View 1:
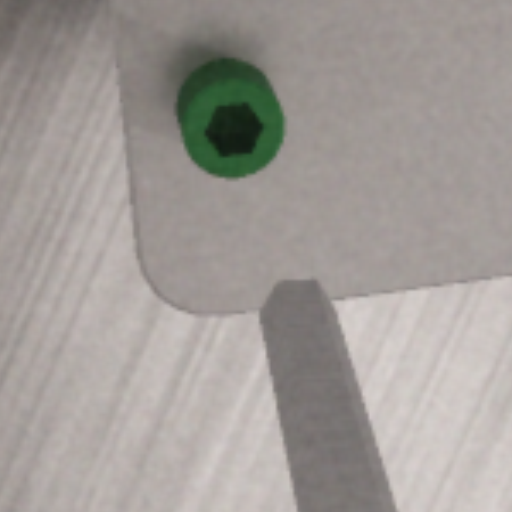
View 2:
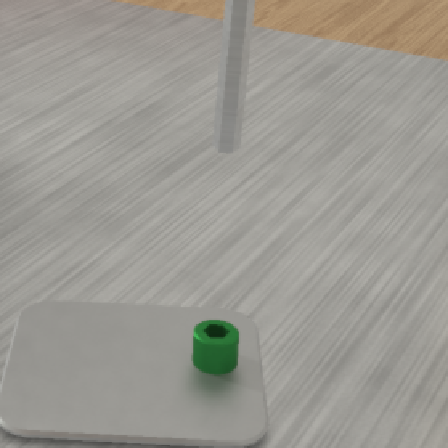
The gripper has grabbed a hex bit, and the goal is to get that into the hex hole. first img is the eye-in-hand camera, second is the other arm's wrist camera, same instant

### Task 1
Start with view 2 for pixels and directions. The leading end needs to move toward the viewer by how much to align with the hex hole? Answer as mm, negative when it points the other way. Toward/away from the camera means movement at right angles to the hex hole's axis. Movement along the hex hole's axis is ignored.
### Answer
0.0

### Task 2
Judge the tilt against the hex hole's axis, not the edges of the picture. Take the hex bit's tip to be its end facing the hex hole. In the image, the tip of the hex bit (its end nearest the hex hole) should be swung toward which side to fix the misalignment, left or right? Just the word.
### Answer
right

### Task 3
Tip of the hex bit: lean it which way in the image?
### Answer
Right
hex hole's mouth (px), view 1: (234, 129)
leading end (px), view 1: (296, 310)
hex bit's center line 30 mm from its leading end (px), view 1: (343, 494)
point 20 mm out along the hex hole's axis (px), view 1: (256, 194)
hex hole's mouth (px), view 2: (216, 331)
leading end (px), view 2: (225, 148)
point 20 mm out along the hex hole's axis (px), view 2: (220, 256)
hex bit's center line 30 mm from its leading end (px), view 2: (238, 18)
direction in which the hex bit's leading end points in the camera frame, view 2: [-0.04, 0.92, 0.39]
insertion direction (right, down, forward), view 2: [0.00, 0.93, 0.37]
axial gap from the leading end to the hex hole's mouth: 47.2 mm
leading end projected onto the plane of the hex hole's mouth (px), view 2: (216, 331)
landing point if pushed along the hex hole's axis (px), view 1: (234, 130)
